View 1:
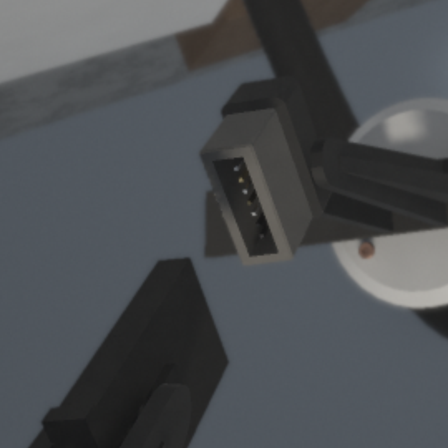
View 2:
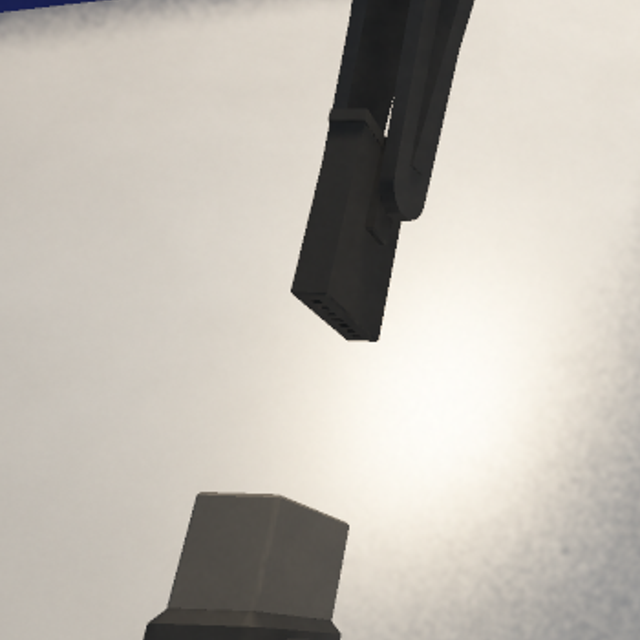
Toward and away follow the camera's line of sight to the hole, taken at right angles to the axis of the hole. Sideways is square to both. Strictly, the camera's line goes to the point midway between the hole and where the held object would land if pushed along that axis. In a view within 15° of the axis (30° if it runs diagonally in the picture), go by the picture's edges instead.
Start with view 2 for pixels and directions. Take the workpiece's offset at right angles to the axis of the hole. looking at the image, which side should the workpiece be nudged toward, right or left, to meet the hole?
left

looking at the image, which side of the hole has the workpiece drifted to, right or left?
right

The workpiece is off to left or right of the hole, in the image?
Right
